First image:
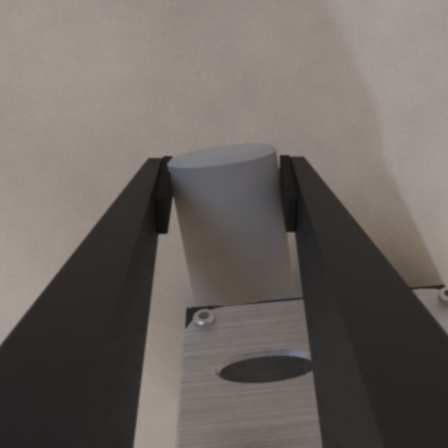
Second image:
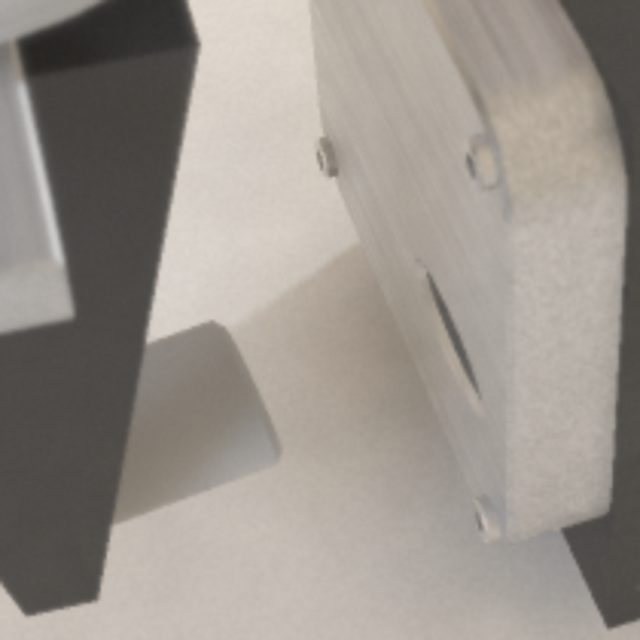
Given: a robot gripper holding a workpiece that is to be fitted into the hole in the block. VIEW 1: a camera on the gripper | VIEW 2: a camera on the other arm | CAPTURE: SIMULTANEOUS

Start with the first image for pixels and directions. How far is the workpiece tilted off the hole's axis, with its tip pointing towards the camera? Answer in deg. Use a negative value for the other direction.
+1

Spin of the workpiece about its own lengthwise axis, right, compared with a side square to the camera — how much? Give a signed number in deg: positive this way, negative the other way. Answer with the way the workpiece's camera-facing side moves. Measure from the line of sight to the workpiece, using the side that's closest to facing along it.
-4

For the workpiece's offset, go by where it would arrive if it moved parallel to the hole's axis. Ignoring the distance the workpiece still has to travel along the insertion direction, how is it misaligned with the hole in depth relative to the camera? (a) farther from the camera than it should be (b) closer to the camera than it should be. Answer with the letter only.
b

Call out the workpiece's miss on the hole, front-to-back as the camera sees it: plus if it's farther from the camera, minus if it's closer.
-6 mm

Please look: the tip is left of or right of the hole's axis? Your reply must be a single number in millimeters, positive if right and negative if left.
-4

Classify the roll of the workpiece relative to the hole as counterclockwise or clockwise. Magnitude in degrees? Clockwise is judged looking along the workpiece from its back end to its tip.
Clockwise, 1°

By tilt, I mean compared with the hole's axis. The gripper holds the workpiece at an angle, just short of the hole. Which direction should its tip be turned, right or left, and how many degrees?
Left, 4 degrees

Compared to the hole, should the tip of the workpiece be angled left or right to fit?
Left.
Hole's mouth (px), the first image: [266, 365]
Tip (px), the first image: [244, 295]
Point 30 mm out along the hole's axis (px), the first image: [259, 252]
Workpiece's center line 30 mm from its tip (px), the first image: [222, 163]
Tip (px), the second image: [252, 387]
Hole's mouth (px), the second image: [448, 335]
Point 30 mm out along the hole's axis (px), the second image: [193, 408]
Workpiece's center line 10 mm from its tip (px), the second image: [166, 419]
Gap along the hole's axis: 24 mm
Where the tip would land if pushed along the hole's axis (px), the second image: [458, 328]
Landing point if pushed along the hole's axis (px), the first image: [251, 386]

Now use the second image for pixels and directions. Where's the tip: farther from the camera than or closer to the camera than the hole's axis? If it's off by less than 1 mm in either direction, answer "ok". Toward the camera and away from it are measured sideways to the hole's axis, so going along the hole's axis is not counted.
Closer

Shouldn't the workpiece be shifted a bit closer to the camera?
No
